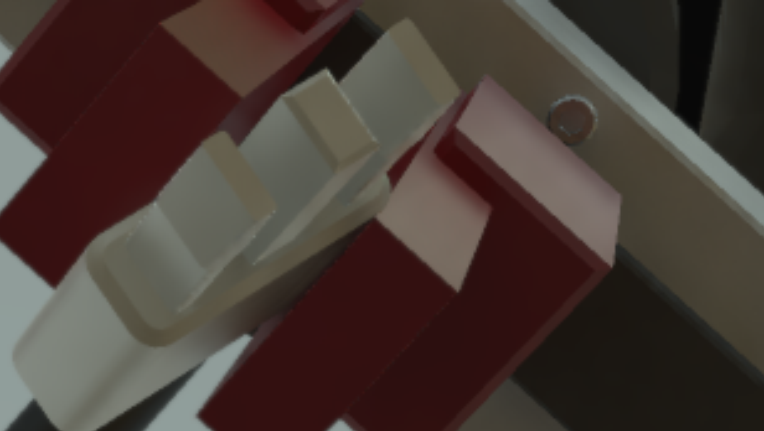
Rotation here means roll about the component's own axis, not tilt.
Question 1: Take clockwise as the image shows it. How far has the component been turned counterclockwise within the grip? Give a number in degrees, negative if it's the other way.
-15
